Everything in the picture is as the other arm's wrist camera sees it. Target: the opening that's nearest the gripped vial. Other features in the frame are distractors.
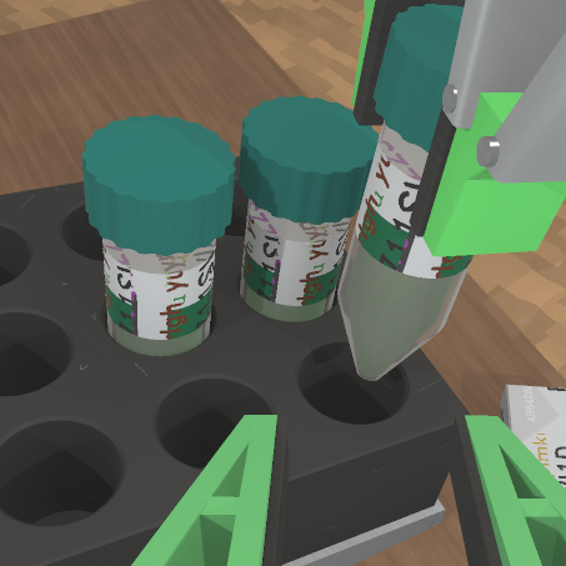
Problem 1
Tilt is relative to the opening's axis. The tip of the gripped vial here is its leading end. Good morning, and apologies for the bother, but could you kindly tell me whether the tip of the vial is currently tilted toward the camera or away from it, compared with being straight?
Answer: Toward
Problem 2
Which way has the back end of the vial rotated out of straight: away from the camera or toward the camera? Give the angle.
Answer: Away from the camera, 2°
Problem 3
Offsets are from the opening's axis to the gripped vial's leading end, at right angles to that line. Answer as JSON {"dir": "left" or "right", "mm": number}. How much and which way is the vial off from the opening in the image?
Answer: {"dir": "right", "mm": 3.6}
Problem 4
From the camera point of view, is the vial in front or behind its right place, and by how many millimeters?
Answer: Behind, 2.4 mm
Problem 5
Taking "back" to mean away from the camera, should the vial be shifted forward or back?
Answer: forward
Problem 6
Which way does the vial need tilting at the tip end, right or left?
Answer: Right
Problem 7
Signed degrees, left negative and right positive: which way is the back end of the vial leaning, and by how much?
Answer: +2°
